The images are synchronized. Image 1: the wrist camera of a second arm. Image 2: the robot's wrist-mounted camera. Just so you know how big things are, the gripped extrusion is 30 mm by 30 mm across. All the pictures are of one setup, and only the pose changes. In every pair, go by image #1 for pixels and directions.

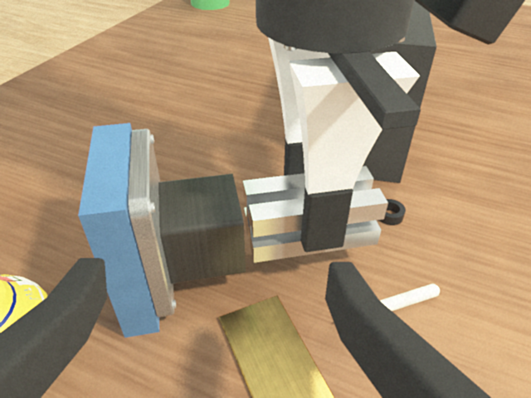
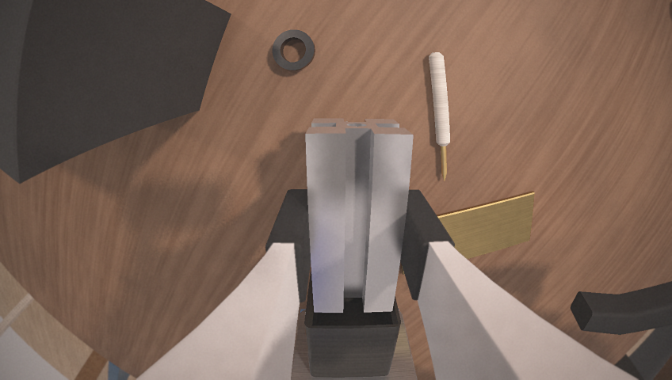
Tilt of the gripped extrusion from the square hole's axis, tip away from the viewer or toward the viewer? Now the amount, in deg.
0°

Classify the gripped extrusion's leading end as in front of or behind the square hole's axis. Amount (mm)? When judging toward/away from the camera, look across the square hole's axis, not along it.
0.0 mm
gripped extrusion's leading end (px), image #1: (248, 221)
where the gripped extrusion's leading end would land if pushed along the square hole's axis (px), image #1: (239, 222)
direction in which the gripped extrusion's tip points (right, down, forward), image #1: [-0.98, 0.12, -0.15]
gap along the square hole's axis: 4.9 mm

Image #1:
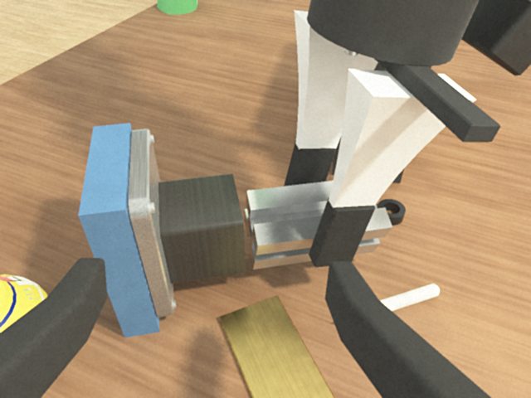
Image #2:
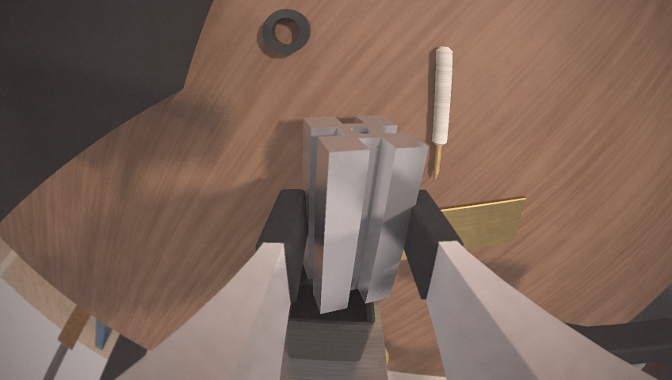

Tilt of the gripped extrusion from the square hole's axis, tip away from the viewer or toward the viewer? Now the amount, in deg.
toward, 2°

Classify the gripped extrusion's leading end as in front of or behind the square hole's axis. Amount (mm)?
in front, 3.1 mm
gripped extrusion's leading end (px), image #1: (250, 231)
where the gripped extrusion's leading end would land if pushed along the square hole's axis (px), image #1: (240, 232)
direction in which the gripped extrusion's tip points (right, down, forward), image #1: [-0.98, 0.12, -0.18]
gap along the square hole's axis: 4.8 mm

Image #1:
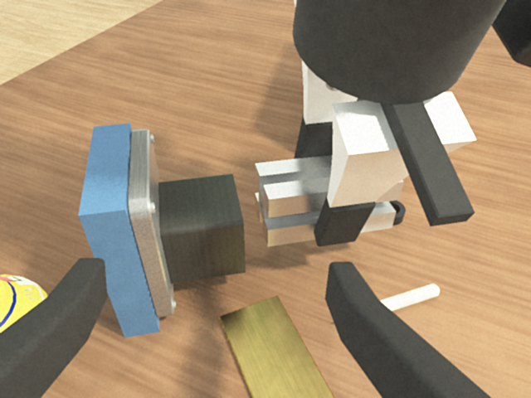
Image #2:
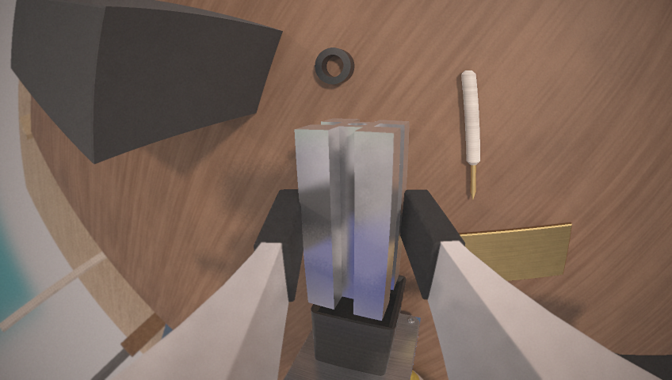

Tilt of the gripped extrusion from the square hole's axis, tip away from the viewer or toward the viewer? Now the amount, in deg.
toward, 2°

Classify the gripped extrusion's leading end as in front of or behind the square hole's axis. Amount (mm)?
in front, 6.9 mm
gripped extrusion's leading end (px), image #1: (261, 204)
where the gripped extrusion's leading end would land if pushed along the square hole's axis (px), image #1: (238, 207)
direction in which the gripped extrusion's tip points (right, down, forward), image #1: [-0.97, 0.13, -0.19]
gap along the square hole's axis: 11.7 mm

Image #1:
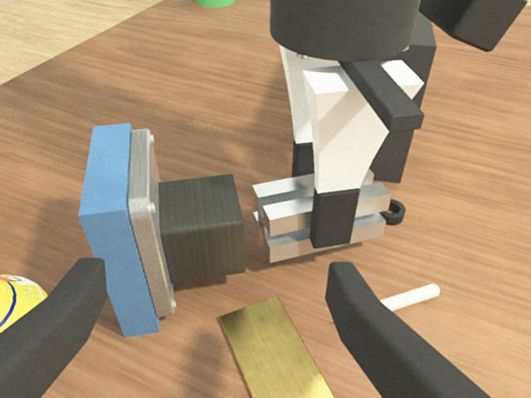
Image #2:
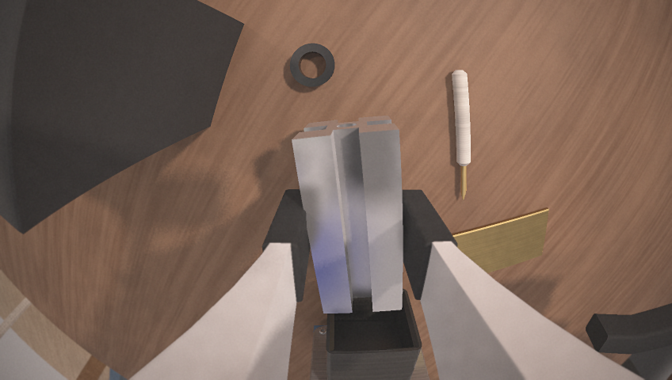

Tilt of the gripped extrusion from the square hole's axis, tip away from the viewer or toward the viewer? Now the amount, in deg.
toward, 5°

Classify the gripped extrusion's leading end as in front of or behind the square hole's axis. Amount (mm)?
behind, 7.7 mm
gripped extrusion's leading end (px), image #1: (261, 223)
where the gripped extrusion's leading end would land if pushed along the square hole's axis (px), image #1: (238, 226)
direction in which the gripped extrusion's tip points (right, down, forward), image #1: [-0.95, 0.19, -0.23]
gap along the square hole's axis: 12.3 mm

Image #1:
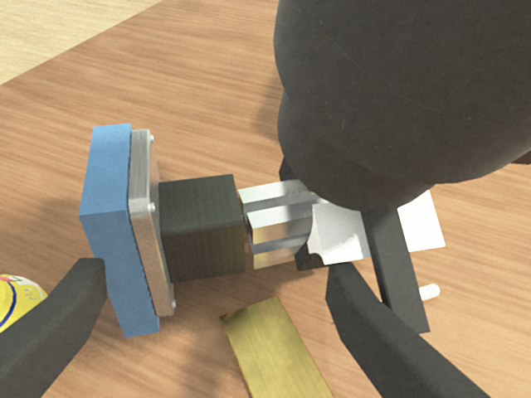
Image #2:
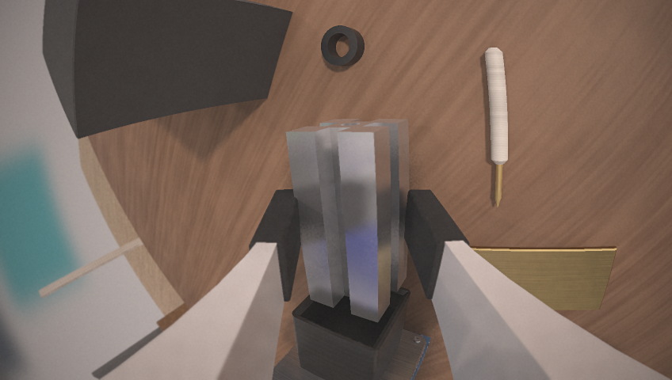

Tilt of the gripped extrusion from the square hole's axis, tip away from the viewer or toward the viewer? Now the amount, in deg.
toward, 3°

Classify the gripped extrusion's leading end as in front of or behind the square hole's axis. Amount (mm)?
behind, 4.4 mm
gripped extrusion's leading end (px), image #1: (246, 229)
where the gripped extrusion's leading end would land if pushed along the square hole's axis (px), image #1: (239, 230)
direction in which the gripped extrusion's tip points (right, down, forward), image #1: [-0.96, 0.19, -0.21]
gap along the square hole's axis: 3.6 mm

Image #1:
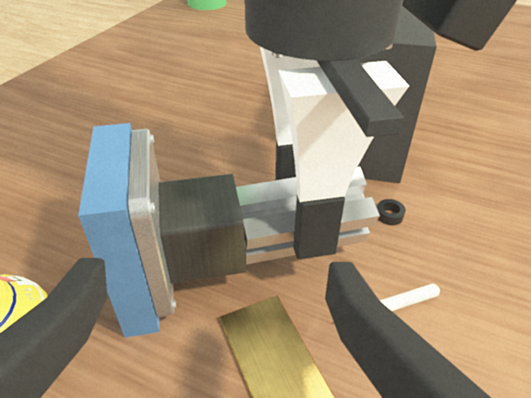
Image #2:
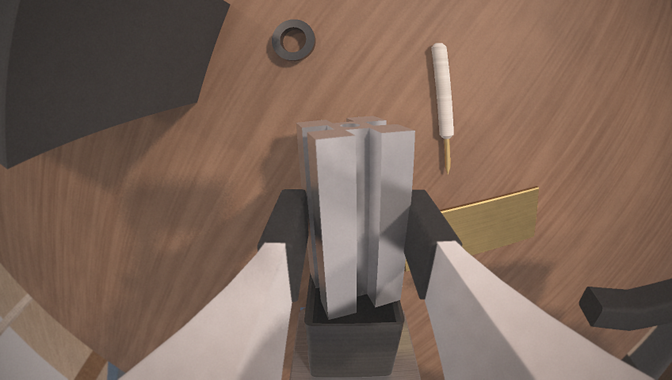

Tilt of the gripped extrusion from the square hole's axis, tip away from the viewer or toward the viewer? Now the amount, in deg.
toward, 1°

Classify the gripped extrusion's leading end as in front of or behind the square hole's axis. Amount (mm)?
behind, 2.2 mm
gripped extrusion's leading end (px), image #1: (240, 226)
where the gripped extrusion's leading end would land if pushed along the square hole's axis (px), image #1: (239, 226)
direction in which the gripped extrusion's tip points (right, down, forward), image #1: [-0.97, 0.16, -0.16]
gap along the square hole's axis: 0.9 mm
